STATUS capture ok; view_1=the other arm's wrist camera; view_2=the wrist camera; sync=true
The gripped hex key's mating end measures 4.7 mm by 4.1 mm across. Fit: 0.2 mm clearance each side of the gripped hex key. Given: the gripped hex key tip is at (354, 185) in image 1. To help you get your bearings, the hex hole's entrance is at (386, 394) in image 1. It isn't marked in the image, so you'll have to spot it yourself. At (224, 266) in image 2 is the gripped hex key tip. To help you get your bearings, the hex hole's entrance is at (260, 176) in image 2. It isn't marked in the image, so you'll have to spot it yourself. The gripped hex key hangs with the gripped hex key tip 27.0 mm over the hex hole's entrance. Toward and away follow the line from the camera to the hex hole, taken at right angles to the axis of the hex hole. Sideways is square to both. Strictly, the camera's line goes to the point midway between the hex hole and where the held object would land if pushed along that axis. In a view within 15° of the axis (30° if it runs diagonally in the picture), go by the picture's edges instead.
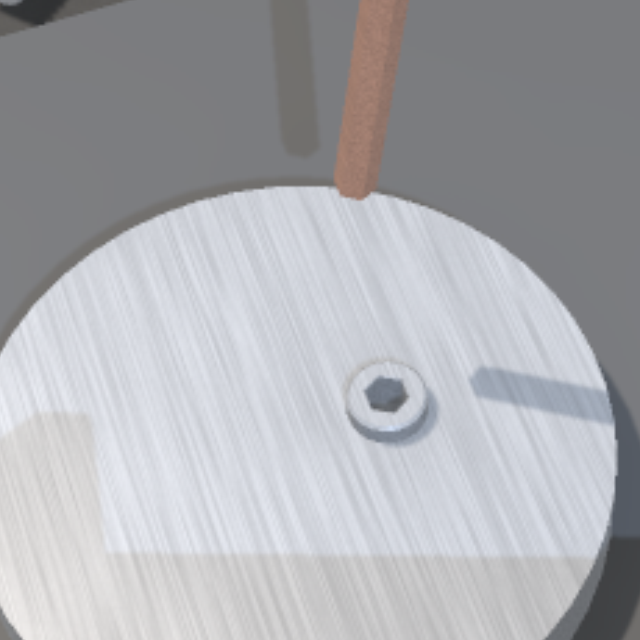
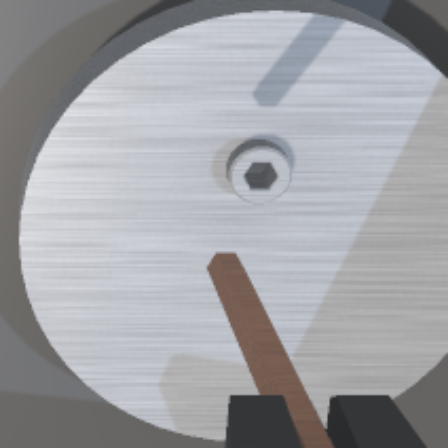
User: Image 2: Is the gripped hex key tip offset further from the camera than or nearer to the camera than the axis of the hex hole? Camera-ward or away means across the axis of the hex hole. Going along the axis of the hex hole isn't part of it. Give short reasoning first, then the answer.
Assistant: Image 2: tip at (224, 266), hex hole at (260, 176)
Image 1: tip at (354, 185), hex hole at (386, 394)
Let g be the gap along the axis, d the offset away from image 2's camera, and s the offset to the right in image 2
s ≈ -8.8 mm
In image 2 it looks 8.5 mm out along the axis: 0.47 g + 0.88 d + 0.05 s = 8.5
In image 1 it looks 22.3 mm out along the axis: 0.52 g - 0.53 d - 0.67 s = 22.3
Solving: g = 27.1 mm, d = -4.3 mm
Final answer: Nearer
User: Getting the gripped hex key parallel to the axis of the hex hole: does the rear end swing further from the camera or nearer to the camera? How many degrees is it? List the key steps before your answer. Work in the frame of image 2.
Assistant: Tip at (224, 266)
30 mm back along its center line: (277, 381)
If it were straight, that would be at (274, 422)
The difference has a component of 35.6 px nearer to the camera
At about 8.5 px/mm, that's 35.6 / 8.5 = 4.2 mm
Its rear end leans asin(4.2 / 30) = 8° that way, so its tip points further from the camera
Final answer: Further, 8°
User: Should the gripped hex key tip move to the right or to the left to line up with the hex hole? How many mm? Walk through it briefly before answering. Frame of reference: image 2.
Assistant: Tip at (224, 266), hex hole at (260, 176)
Gap along the axis ≈ 27.0 mm
Pushed straight in, it lands at (194, 171)
Its miss has a component of 60.4 px to the left
Scale that way ≈ 6.84 px/mm
Offset = 60.4 / 6.84 = 8.8 mm
Final answer: Right, 8.8 mm
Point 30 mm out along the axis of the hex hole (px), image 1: (377, 242)
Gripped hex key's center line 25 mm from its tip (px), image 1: (380, 26)
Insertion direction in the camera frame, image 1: [0.04, 0.57, 0.82]
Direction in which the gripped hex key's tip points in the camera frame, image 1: [-0.10, 0.60, 0.79]
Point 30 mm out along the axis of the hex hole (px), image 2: (308, 285)
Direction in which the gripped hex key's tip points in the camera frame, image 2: [0.00, -0.16, 0.99]
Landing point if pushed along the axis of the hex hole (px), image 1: (364, 324)
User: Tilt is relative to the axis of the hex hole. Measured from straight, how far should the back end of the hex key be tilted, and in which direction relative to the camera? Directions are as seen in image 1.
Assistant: 2°, toward the camera
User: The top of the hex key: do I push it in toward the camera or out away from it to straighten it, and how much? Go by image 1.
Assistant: In toward the camera, 2 degrees
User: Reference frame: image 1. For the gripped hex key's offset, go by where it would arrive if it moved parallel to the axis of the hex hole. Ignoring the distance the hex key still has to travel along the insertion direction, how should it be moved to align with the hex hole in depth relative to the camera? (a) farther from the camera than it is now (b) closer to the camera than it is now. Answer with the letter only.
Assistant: b
